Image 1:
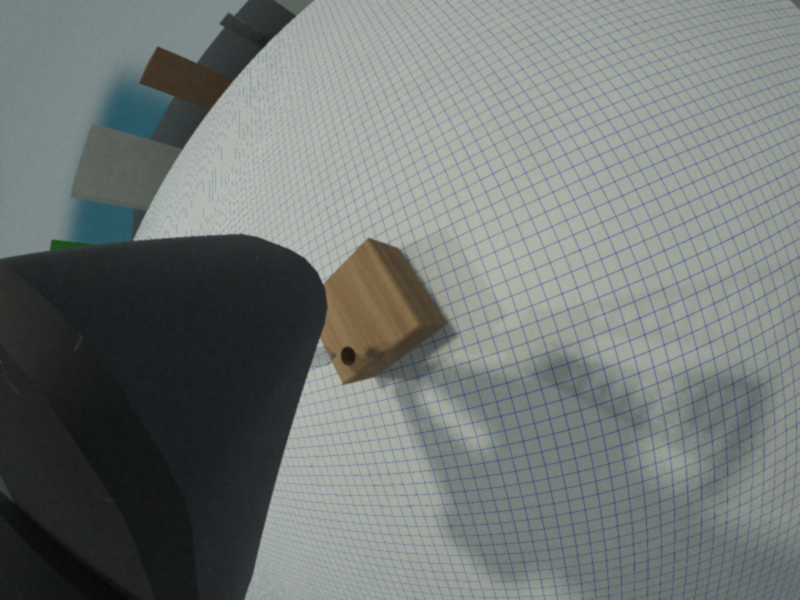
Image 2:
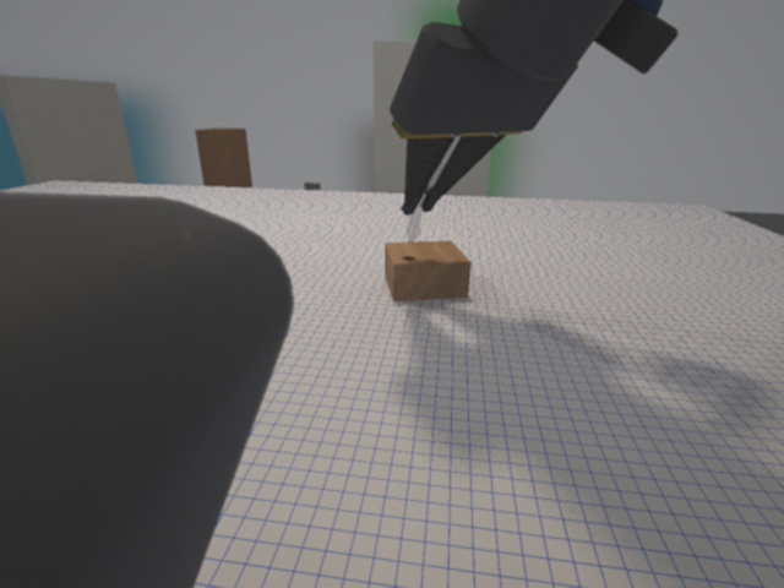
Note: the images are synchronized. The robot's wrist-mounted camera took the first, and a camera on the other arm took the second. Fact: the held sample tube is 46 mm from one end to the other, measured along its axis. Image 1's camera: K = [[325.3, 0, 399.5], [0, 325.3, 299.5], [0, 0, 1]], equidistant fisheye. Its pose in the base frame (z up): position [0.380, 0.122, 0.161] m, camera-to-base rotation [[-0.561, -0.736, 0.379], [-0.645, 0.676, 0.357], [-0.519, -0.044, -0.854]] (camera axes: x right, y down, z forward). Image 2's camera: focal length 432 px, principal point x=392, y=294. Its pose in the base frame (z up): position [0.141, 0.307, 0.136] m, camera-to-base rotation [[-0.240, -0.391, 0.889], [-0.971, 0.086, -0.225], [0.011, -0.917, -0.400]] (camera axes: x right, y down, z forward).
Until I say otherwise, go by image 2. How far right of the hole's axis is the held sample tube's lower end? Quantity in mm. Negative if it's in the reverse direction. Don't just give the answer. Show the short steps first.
Leading end at x=410, y=243, hole at x=409, y=258
Gap along the axis ≈ 11.3 mm
Pushed straight in, it lands at x=410, y=257
Its miss has a component of 1.3 px right
Scale that way ≈ 1.32 px/mm
Offset = 1.3 / 1.32 = 1.0 mm
Answer: 1.0
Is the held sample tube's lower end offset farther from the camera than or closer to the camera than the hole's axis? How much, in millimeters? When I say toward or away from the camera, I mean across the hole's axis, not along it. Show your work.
Image 2: leading end at x=410, y=243, hole at x=409, y=258
Image 1: leading end at x=334, y=355, hole at x=348, y=356
Let g be the gap along the axis, d the offset away from image 2's camera, and s the offset to the right in image 2
s ≈ 1.0 mm
In image 2 it looks 11.0 mm out along the axis: 0.95 g + 0.32 d = 11.0
In image 1 it looks -1.3 mm across the axis (down is positive): -0.97 d - 0.24 s = -1.3
Solving: g = 11.2 mm, d = 1.1 mm
Answer: 1.1 mm farther
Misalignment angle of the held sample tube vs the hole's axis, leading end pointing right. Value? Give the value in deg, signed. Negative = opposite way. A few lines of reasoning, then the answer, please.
Leading end at x=410, y=243
20 mm back along its center line: x=415, y=217
If it were straight, that would be at x=411, y=217
The difference has a component of 3.5 px right
At about 1.37 px/mm, that's 3.5 / 1.37 = 2.6 mm
Its rear end leans asin(2.6 / 20) = 7° that way, so its leading end points left
Answer: -7
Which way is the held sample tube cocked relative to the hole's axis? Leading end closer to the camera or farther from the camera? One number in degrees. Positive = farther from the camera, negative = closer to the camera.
1
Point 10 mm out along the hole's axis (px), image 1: x=335, y=357
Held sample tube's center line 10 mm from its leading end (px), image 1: x=321, y=356
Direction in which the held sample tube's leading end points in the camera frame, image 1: [0.41, 0.09, 0.91]
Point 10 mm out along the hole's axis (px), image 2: x=409, y=245
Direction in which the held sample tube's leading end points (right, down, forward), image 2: [-0.14, 0.90, 0.41]
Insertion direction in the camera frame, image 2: [-0.01, 0.92, 0.40]
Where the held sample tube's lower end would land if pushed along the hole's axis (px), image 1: x=348, y=353
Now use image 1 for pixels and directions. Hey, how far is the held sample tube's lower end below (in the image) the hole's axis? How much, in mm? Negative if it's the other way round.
-1.3
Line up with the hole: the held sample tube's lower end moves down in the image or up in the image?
Down
